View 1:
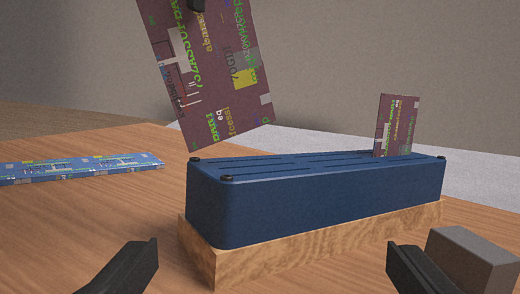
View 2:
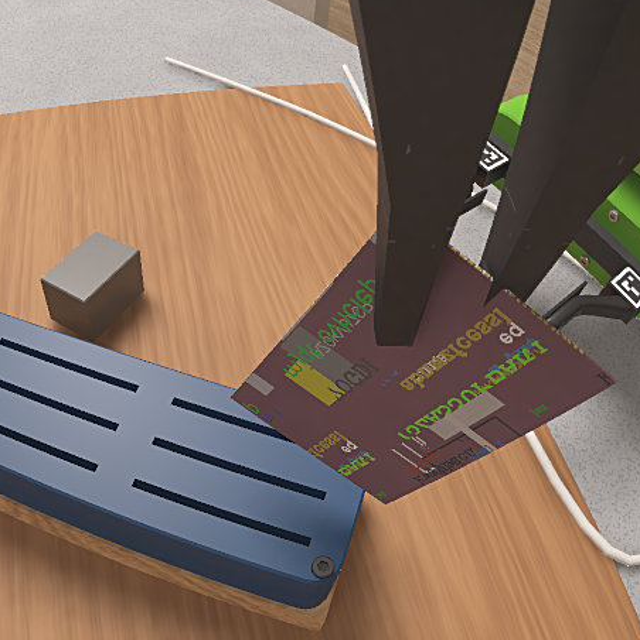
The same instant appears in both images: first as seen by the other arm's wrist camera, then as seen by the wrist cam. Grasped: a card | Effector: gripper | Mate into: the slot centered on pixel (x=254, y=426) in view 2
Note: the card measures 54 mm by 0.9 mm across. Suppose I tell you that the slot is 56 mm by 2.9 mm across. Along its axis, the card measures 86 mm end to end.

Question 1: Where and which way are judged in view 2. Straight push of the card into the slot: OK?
Not yet. Tilt the card's rear end 21° to the left and 4° further from the camera, pivoting on its leading end. Turn it 9° anticlockwise, as seen from its rear end. Move the card 17 mm to the left and 16 mm further from the camera. Then slide it straight in.
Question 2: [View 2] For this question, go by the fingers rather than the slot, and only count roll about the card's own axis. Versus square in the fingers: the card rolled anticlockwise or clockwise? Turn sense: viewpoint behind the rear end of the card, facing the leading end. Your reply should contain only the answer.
Clockwise
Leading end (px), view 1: [234, 136]
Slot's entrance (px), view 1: [273, 171]
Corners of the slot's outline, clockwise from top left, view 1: [229, 174], [308, 167], [311, 168], [232, 176]
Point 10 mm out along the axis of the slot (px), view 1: [275, 154]
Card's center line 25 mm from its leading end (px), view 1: [222, 93]
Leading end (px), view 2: [310, 452]
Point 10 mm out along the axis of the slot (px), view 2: [254, 411]
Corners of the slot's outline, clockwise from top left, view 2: [174, 397], [340, 448], [338, 456], [170, 404]
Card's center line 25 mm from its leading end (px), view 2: [353, 421]
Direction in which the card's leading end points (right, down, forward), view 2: [-0.36, 0.49, 0.79]
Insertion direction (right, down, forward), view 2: [0.00, 0.62, 0.78]
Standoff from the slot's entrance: 19 mm
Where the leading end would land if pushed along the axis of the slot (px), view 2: [304, 479]
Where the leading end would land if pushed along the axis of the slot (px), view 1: [232, 169]
